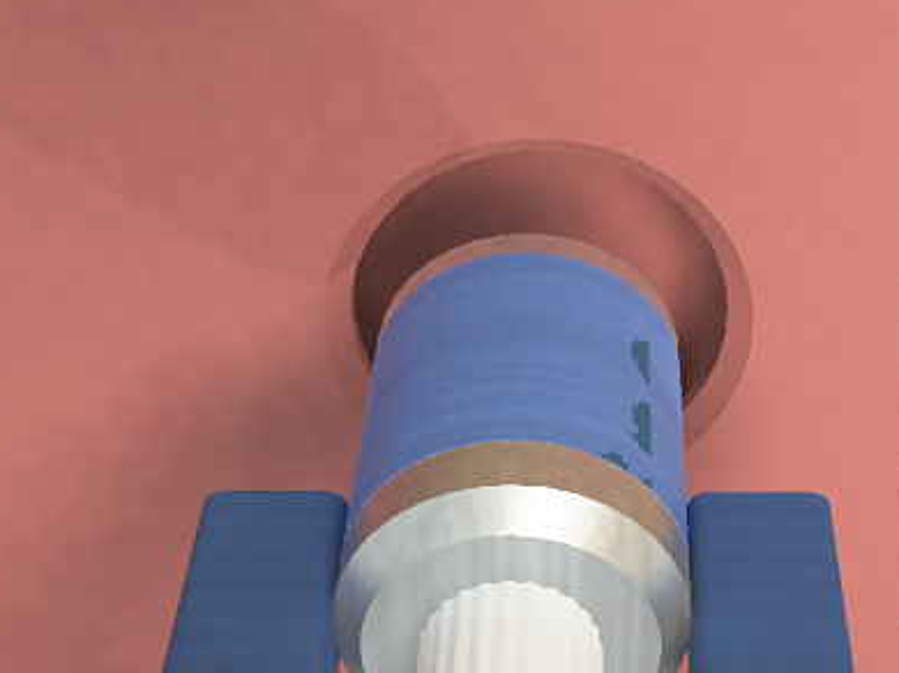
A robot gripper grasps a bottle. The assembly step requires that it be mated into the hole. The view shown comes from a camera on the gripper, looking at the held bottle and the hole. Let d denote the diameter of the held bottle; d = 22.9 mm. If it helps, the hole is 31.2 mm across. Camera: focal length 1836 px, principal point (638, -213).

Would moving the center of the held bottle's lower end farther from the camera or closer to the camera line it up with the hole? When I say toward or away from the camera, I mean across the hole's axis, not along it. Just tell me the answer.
Farther

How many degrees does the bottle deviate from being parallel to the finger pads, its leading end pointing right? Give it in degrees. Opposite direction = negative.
0

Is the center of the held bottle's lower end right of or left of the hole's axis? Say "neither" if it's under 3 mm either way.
neither

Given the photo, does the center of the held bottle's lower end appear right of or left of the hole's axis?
Left

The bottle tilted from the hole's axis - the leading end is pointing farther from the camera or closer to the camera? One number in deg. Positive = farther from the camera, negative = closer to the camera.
-3

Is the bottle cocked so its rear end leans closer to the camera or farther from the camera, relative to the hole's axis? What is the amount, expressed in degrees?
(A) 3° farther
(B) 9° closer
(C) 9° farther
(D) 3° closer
A
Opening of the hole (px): (538, 325)
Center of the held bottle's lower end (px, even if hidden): (529, 339)
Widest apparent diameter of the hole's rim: 380 px
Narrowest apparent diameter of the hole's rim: 316 px
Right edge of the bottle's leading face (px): (651, 344)
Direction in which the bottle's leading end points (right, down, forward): [-0.01, -0.40, 0.92]
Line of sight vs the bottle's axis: 40°
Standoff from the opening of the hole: 7.5 mm
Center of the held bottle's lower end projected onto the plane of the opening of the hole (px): (532, 280)
